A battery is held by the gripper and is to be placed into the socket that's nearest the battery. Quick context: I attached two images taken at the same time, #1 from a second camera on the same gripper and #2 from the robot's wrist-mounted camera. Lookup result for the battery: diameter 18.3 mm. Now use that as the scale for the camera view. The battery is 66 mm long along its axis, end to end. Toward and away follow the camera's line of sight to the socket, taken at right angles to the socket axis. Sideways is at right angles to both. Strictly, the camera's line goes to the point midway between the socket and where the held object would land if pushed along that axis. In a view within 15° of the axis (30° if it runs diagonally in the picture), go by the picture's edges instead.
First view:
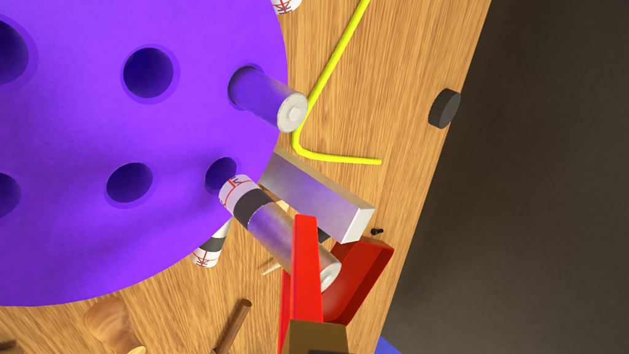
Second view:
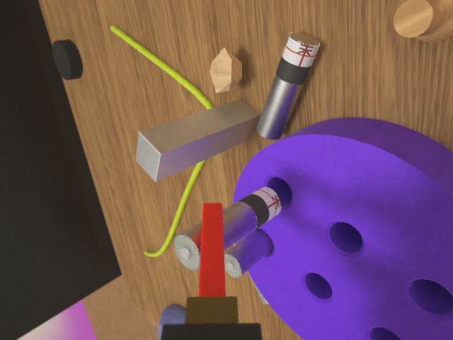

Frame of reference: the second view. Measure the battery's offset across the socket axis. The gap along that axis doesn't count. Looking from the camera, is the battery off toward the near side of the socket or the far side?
Near side
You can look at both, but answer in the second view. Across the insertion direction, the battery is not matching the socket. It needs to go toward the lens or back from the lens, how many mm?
Back from the lens, 2.0 mm.
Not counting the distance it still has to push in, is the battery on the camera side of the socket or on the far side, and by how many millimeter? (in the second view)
On the camera side, 2.0 mm.
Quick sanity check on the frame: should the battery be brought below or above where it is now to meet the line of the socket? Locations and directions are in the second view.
Above
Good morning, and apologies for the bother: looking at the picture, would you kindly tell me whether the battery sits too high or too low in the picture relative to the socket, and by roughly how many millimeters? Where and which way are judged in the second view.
Too low, by 1.4 mm
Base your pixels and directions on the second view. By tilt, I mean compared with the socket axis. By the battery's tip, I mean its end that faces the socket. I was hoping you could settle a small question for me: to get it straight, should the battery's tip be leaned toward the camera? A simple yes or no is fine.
Yes
